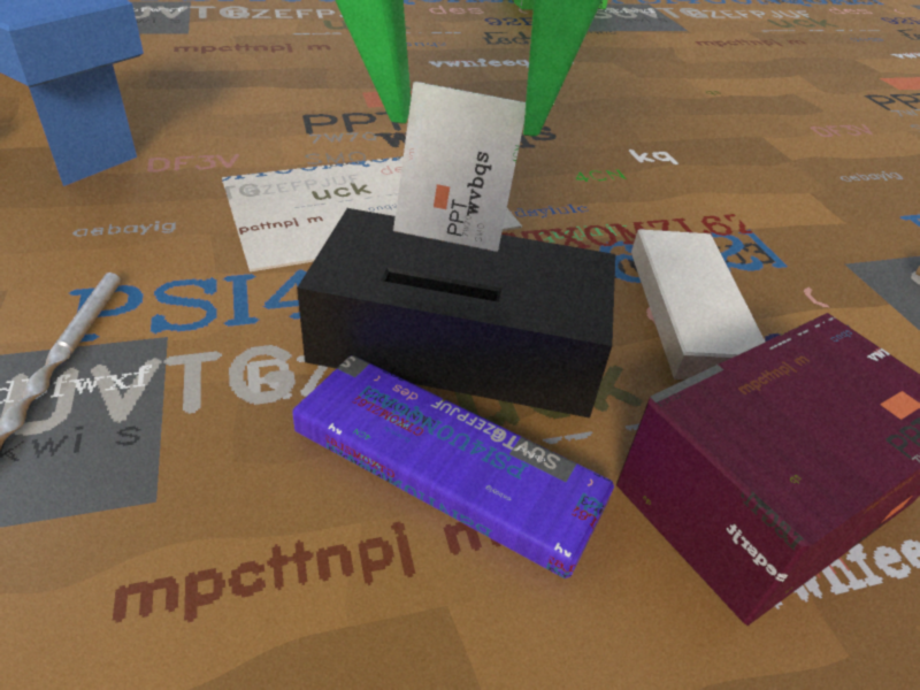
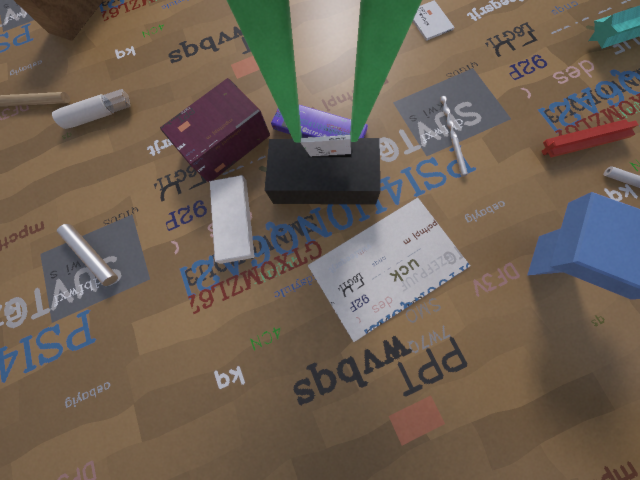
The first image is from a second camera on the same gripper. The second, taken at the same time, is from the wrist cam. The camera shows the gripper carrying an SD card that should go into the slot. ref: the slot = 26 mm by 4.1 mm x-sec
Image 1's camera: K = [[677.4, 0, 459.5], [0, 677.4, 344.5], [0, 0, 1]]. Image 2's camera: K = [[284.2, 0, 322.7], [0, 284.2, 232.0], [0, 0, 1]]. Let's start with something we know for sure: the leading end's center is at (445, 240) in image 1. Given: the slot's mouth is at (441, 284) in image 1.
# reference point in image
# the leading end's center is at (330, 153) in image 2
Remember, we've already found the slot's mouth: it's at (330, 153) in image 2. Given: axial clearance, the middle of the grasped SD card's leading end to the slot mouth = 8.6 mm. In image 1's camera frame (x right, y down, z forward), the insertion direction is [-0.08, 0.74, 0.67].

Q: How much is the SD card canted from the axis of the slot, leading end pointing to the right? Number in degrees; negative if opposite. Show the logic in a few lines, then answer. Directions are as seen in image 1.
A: Leading end at (445, 240)
30 mm back along its center line: (469, 102)
If it were straight, that would be at (455, 112)
The difference has a component of 13.1 px to the right
At about 4.93 px/mm, that's 13.1 / 4.93 = 2.7 mm
Its back end leans asin(2.7 / 30) = 5° that way, so its leading end points to the left
So: -5
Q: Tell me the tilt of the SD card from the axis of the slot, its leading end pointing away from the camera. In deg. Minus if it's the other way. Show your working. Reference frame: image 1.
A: If it were straight, the SD card would be seen about 57° from end-on
It's seen about 74° from end-on
Its back end leans 74 - 57 = 17° further from the camera, so its leading end points nearer to the camera
So: -17
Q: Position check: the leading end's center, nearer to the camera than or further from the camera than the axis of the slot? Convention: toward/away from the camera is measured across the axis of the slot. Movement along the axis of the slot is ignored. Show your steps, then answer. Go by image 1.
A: Image 1: leading end at (445, 240), slot at (441, 284)
Image 2: leading end at (330, 153), slot at (330, 153)
Let g be the gap along the axis, d the offset away from image 1's camera, and s the offset to the right in image 1
s ≈ 0.2 mm
In image 1 it looks 9.9 mm out along the axis: 0.8 g + 0.6 d = 9.9
In image 2 it looks 0.0 mm out along the axis: 0.51 g - 0.86 d - 0.07 s = 0.0
Solving: g = 8.6 mm, d = 5.1 mm
So: Further
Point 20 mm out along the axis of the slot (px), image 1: (447, 208)
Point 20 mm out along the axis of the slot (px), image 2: (328, 134)
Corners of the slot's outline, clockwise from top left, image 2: (309, 150), (351, 150), (351, 156), (309, 156)
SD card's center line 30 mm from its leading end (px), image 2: (325, 139)
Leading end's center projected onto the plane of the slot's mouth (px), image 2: (330, 160)
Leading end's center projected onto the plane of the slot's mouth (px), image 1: (443, 271)
